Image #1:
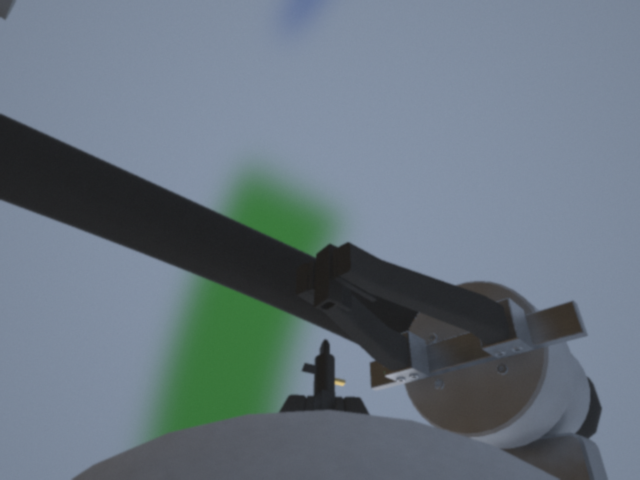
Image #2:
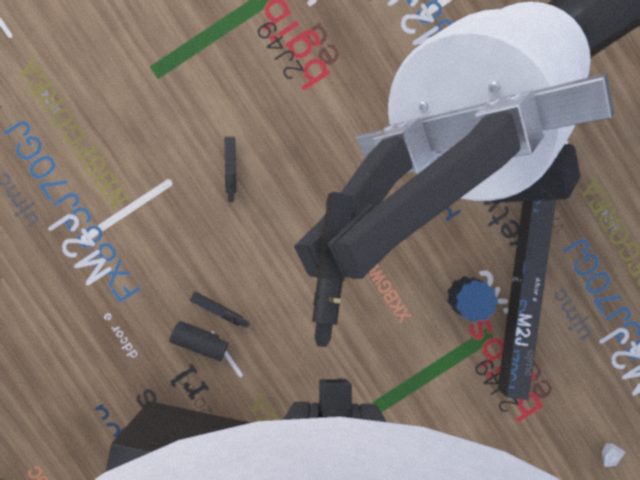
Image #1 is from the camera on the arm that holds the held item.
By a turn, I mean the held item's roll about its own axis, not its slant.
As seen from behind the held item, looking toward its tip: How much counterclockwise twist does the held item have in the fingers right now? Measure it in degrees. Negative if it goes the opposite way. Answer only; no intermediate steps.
-23

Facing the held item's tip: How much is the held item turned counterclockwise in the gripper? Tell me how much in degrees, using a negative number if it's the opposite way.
23

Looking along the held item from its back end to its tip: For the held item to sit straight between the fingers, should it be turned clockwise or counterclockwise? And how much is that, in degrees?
Counterclockwise, 23 degrees

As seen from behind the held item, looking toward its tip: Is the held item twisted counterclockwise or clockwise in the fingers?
Clockwise
